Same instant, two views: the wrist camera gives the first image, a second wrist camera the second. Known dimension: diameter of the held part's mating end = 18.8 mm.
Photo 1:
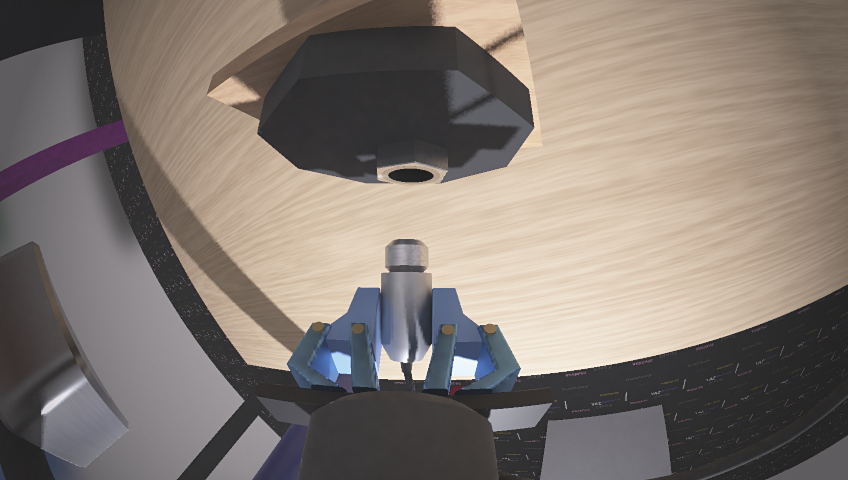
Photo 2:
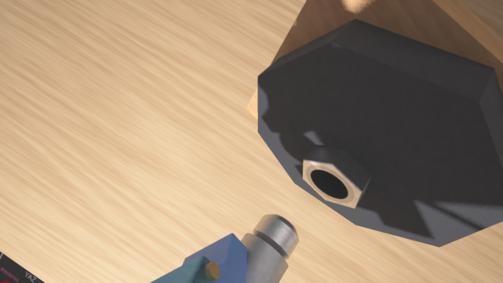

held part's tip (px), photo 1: (406, 241)
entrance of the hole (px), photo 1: (410, 175)
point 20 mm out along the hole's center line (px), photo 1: (410, 221)
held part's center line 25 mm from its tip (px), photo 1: (406, 299)
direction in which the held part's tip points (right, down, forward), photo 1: [0.00, -0.99, 0.17]
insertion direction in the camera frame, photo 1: [0.01, -0.99, 0.11]
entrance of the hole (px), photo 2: (328, 184)
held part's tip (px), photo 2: (283, 223)
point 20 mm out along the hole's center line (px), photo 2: (305, 216)
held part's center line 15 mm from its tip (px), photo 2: (264, 252)
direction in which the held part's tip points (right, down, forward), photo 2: [0.60, -0.65, 0.48]
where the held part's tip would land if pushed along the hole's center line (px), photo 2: (316, 180)
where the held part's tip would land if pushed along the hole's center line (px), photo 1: (407, 180)

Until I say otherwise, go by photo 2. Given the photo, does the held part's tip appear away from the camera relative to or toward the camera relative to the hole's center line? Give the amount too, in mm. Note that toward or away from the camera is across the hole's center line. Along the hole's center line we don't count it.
away, 4 mm

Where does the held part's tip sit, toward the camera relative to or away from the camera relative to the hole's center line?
away

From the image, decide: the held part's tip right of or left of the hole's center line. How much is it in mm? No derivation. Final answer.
left, 6 mm

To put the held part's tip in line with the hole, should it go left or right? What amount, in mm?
right, 6 mm

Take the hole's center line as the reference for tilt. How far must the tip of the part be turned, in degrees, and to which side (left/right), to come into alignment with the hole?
3 degrees, right

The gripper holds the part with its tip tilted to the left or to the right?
The tip is tilted to the left.

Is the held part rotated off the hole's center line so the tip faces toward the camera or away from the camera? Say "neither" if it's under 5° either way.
neither

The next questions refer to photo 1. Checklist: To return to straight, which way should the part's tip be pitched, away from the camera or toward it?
The tip should be pitched 3° toward the camera.

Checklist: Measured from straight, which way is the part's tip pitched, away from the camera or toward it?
The tip is pitched 3° away from the camera.
